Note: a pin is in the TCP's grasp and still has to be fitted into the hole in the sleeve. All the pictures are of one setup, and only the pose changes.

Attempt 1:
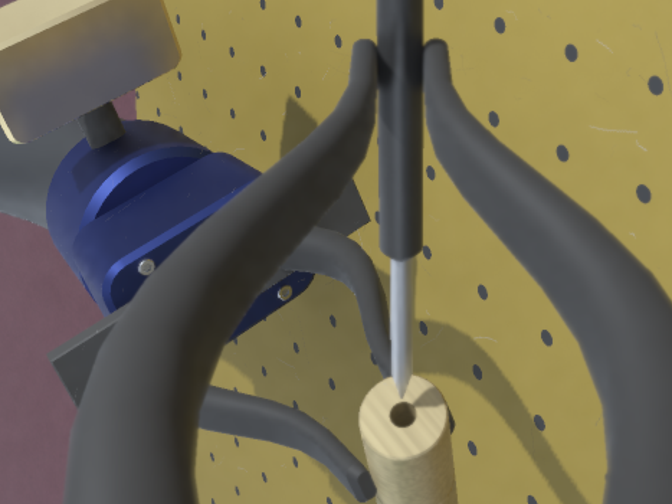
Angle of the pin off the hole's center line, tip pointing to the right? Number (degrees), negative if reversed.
-7

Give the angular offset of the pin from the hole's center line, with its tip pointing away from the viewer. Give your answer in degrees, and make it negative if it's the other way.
-19
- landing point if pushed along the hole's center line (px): (403, 405)

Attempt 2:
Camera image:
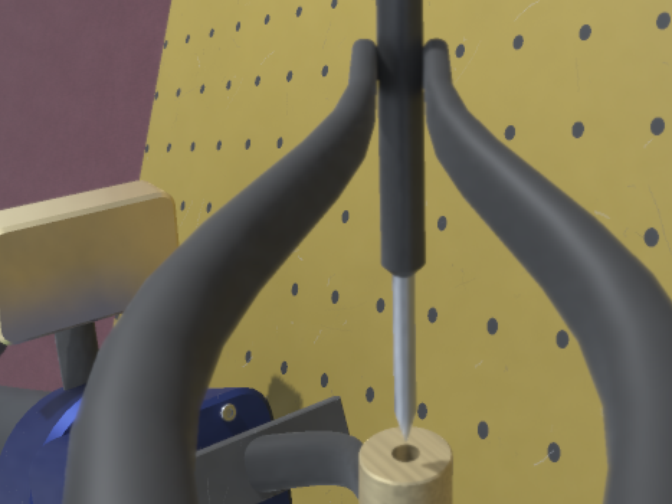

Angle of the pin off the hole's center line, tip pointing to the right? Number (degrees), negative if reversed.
1

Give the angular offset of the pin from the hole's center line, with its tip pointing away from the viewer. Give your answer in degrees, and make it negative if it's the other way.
0
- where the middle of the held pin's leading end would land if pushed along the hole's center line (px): (406, 463)

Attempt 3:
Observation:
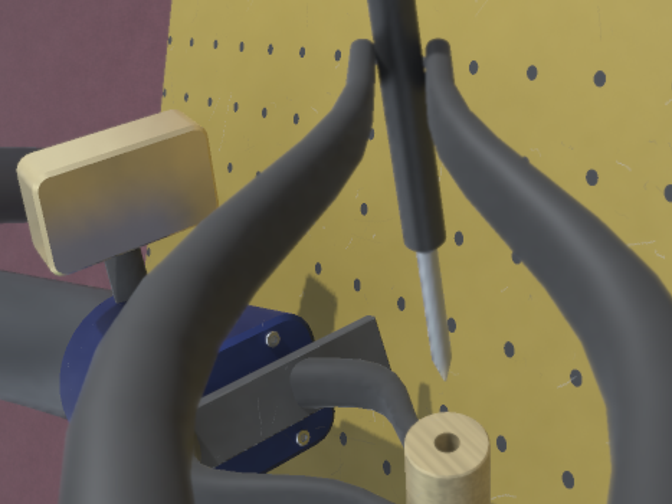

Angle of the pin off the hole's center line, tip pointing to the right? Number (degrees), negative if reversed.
5

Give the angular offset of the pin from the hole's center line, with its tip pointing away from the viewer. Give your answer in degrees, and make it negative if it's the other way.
3
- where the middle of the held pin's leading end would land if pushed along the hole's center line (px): (446, 440)

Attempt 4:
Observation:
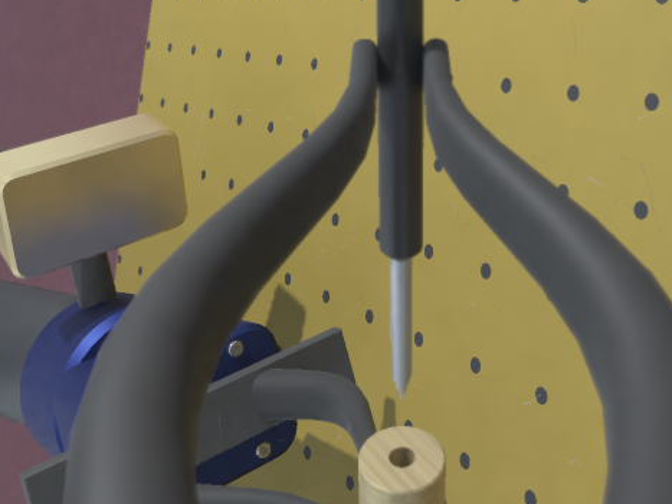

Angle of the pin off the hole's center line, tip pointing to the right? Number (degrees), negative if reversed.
0

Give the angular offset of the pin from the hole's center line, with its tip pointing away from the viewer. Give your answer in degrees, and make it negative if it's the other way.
0
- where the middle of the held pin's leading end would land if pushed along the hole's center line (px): (402, 457)

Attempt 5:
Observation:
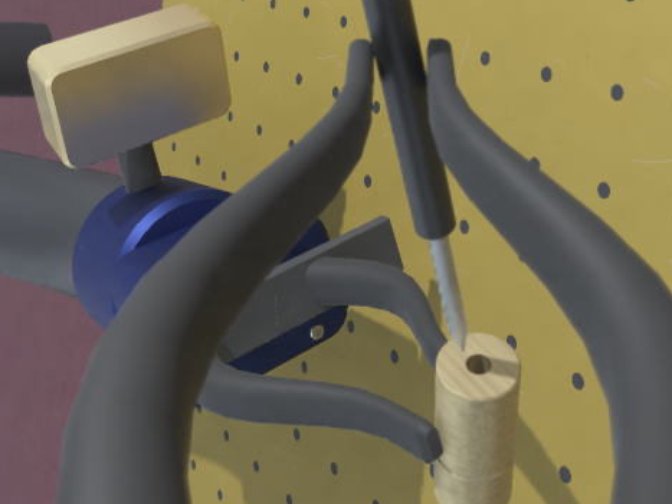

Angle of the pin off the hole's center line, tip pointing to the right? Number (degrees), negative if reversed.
10

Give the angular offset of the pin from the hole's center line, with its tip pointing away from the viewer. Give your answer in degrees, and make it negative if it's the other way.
2
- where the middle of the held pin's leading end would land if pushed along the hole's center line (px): (462, 360)

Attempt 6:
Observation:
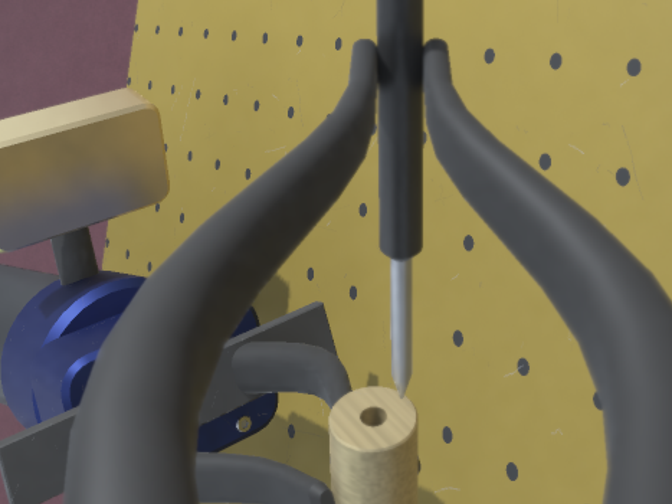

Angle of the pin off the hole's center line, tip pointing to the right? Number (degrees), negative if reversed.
0

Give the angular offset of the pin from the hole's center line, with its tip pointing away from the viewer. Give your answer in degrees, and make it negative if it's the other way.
0
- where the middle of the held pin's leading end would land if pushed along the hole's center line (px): (401, 417)

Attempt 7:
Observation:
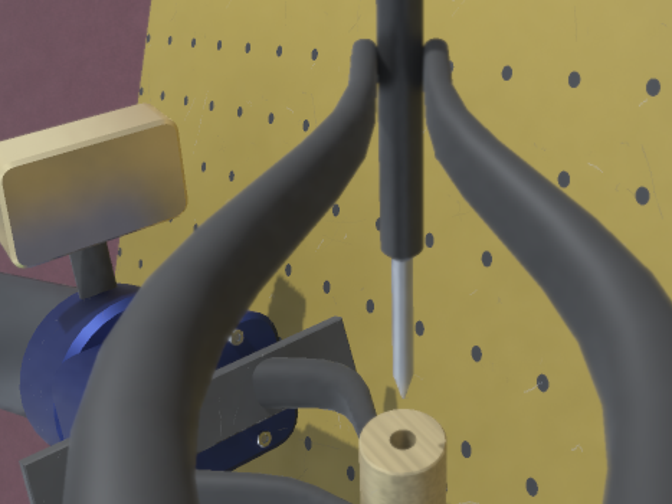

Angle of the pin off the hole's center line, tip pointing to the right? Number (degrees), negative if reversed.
0

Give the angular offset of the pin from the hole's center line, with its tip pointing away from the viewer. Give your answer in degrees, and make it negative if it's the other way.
0
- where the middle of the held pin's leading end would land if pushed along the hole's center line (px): (403, 441)

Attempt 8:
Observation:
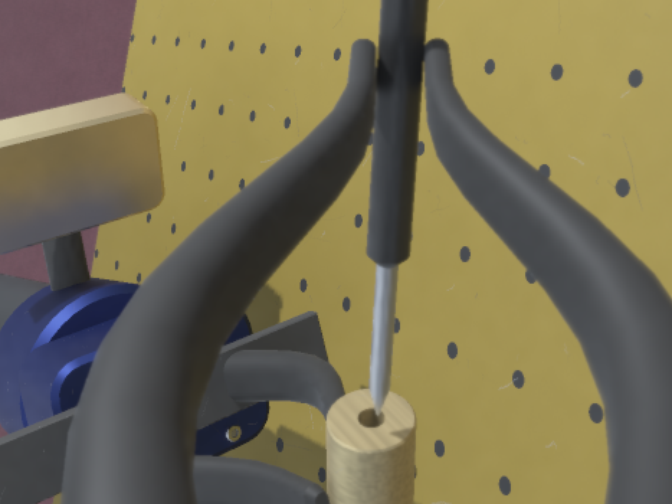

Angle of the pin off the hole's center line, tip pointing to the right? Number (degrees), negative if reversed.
-2

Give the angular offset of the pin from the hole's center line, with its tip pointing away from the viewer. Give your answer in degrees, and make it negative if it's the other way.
-2
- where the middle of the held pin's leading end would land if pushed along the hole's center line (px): (377, 431)
